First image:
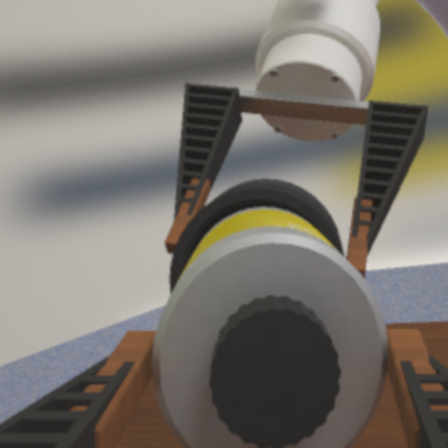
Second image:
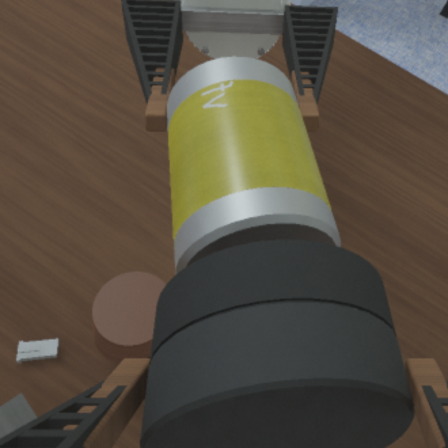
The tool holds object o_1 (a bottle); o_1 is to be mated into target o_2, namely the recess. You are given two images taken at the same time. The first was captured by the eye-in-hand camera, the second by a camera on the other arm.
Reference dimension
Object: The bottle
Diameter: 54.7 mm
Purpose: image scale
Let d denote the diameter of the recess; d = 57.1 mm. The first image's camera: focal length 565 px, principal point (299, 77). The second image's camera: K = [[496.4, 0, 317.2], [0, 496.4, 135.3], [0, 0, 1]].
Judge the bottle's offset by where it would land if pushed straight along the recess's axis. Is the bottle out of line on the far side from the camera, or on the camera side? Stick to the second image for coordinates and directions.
On the camera side, 2 mm.
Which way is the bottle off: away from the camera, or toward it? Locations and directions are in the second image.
toward
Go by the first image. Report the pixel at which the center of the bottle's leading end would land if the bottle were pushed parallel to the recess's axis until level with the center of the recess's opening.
(265, 273)
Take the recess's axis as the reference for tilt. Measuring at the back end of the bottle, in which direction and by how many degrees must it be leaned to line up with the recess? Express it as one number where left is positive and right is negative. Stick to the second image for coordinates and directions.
-7°
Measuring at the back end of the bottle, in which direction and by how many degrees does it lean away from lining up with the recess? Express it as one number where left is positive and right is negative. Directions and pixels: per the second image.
+7°
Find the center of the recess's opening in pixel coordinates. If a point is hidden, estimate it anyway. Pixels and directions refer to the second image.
(273, 306)
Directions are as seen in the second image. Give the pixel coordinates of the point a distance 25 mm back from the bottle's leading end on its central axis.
(251, 207)
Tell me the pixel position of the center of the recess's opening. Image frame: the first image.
(257, 278)
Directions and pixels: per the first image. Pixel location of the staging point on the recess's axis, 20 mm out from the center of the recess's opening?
(252, 293)
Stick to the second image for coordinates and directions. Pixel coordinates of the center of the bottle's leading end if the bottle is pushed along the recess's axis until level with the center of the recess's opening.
(264, 304)
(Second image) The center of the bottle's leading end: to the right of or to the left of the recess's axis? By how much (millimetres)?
3 mm left
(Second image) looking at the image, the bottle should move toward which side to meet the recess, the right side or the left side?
the right side
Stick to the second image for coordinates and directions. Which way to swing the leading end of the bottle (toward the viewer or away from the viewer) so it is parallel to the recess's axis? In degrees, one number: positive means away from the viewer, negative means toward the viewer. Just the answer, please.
-4
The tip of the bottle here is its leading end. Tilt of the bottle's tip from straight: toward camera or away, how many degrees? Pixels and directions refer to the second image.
Away, 4°
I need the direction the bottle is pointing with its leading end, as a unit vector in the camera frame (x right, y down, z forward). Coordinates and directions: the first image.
[-0.09, 0.15, 0.98]
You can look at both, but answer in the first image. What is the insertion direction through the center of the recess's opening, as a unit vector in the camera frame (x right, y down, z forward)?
[0.03, 0.08, 1.00]
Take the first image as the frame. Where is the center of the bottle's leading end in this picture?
(262, 282)
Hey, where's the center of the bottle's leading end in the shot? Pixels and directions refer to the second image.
(262, 268)
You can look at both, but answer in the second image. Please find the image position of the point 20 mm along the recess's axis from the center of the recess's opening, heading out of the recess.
(269, 253)
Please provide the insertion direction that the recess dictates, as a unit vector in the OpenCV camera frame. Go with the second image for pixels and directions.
[0.13, 0.67, -0.73]
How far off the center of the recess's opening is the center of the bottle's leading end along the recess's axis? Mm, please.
13 mm
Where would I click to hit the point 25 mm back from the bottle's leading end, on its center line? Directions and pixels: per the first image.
(264, 299)
